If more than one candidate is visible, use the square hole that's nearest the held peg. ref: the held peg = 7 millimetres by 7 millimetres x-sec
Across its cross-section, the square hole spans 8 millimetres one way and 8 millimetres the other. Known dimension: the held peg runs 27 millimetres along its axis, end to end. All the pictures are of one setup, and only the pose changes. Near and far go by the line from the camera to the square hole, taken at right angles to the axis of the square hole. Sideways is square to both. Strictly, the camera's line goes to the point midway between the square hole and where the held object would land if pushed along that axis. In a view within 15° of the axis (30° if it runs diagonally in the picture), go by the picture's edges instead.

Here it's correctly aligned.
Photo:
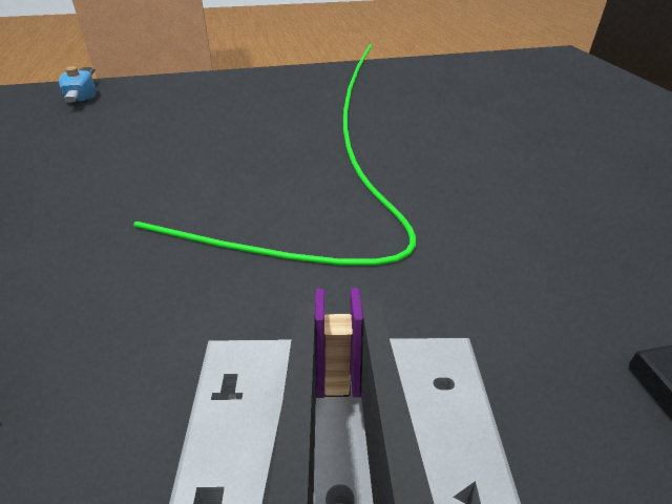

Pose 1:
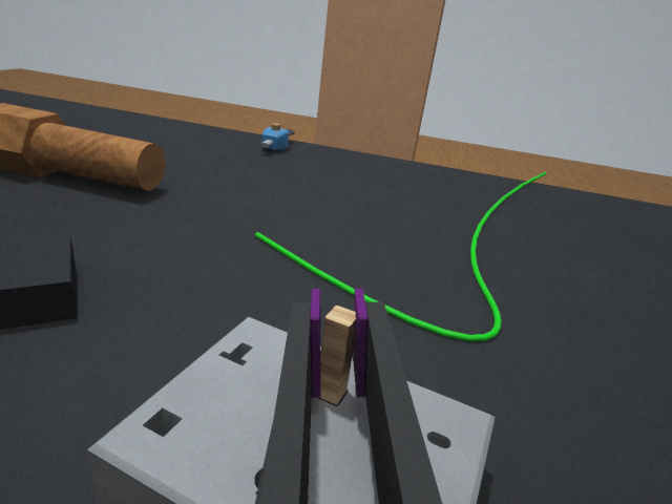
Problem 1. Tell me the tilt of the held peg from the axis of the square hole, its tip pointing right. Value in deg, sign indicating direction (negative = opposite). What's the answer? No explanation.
0
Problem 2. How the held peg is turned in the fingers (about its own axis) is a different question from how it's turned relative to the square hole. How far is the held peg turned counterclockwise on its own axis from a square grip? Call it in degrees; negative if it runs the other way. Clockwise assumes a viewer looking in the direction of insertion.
-27
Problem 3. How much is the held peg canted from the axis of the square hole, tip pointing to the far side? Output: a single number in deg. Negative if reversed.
0

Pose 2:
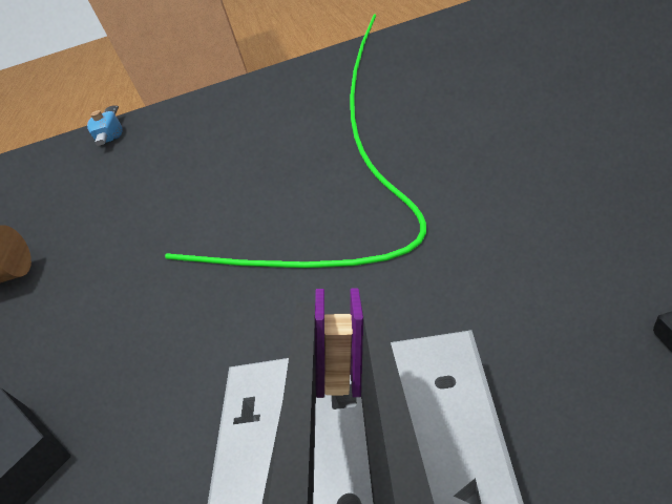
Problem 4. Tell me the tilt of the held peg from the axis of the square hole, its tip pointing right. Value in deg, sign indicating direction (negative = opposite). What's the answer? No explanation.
-14
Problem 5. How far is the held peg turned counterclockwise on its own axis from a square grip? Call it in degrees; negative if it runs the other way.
0
